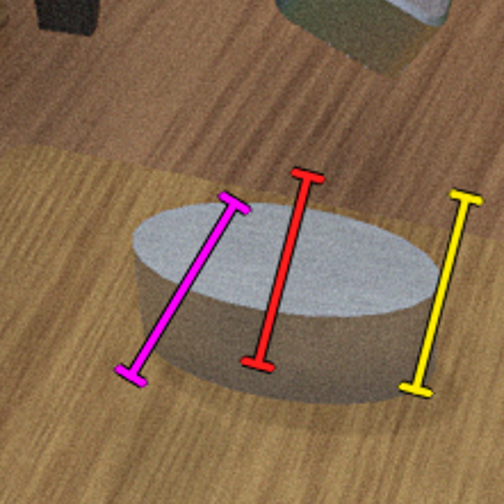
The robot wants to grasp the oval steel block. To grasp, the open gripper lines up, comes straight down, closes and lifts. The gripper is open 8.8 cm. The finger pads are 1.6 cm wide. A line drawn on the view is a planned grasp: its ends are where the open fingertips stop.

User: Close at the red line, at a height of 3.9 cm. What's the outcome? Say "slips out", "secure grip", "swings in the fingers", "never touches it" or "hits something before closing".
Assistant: secure grip
